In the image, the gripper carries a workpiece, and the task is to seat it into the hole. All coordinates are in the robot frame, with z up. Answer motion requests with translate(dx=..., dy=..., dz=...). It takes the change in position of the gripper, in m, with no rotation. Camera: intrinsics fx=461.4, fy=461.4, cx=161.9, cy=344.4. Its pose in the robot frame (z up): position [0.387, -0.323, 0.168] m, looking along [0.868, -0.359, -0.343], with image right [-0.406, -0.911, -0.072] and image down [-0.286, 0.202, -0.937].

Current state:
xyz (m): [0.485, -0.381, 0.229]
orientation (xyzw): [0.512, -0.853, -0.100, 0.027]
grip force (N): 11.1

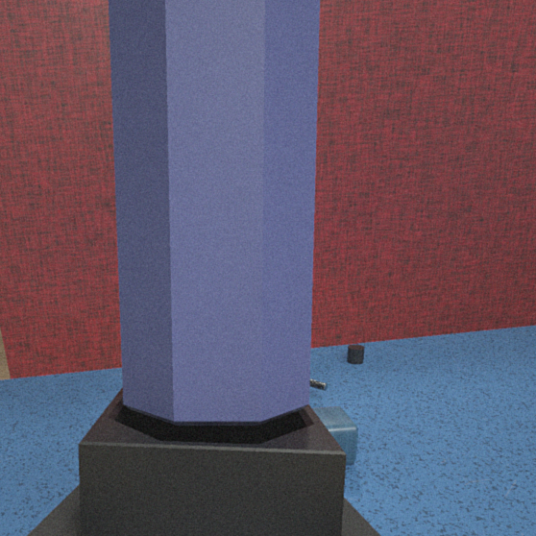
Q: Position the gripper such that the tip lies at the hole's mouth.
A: translate(dx=-0.002, dy=0.003, dz=0.000)
